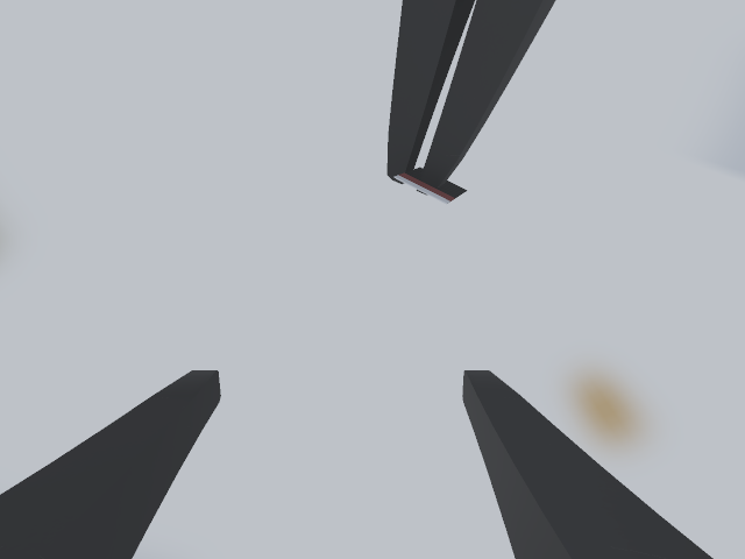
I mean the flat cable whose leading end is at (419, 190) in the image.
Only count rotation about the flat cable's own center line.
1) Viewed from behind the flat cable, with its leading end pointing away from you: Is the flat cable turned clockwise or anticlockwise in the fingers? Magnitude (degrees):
anticlockwise, 2.6 degrees
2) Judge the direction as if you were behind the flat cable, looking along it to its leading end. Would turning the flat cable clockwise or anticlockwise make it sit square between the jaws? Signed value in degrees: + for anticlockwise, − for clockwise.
-2.6
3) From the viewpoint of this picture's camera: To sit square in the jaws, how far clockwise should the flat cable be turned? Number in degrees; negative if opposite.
-2.6
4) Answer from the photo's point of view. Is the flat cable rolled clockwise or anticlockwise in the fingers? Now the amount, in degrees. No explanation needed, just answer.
clockwise, 2.6 degrees
